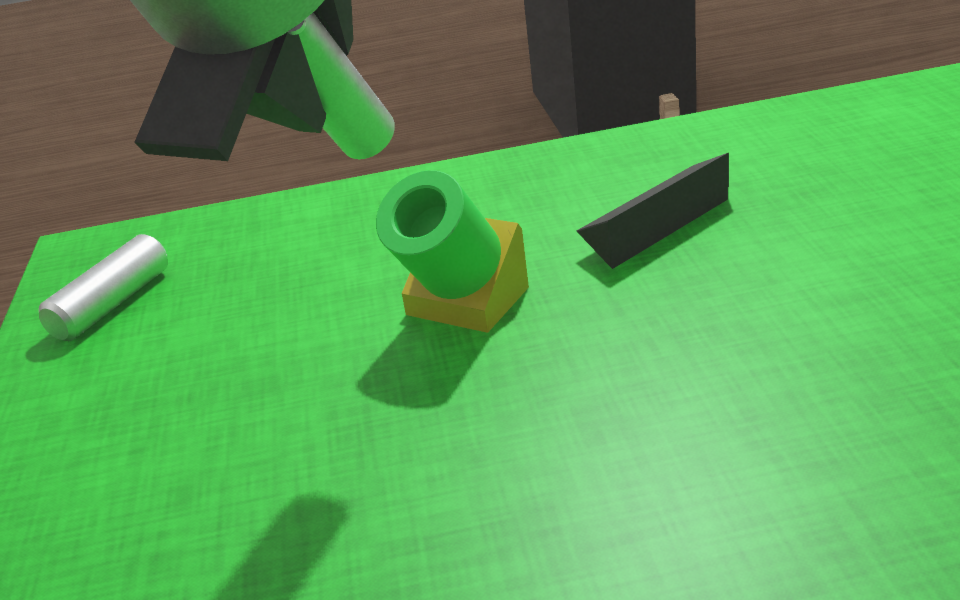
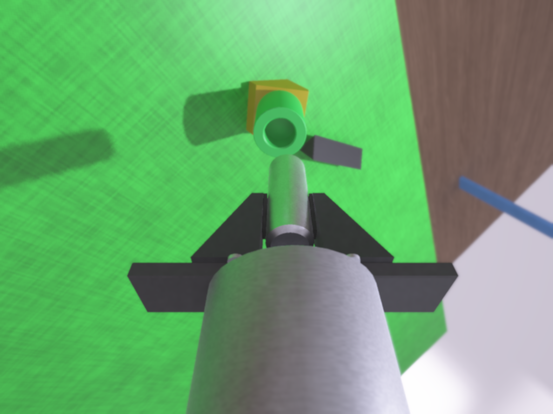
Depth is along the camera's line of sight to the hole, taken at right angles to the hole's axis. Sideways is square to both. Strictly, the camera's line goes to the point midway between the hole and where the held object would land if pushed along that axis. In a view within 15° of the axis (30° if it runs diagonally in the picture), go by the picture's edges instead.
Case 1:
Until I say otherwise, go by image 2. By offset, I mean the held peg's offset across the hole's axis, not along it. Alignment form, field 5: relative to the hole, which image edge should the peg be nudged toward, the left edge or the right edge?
Left edge
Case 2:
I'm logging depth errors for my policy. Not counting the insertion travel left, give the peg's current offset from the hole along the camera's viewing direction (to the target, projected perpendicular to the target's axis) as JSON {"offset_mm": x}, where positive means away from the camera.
{"offset_mm": 1.9}
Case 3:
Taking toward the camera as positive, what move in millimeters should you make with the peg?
1.9 mm
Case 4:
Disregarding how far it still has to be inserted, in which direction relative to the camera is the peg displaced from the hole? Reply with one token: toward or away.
away
